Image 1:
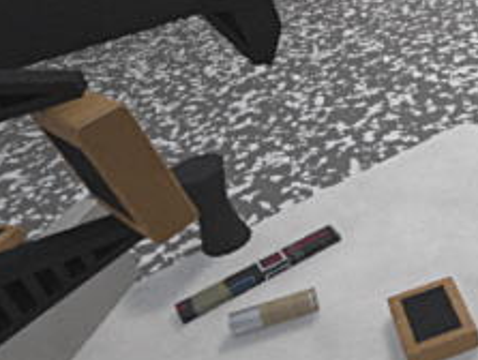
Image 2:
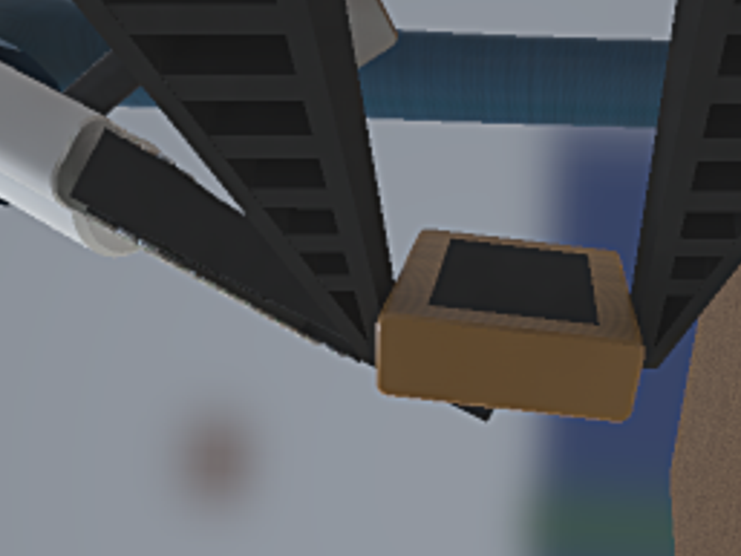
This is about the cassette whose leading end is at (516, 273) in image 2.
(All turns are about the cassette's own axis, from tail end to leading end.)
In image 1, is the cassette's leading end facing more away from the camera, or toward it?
toward
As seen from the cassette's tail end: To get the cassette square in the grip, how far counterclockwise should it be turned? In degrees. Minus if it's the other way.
+6
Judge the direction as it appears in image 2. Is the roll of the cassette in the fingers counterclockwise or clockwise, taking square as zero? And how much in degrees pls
6° clockwise
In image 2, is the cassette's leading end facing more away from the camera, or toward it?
away
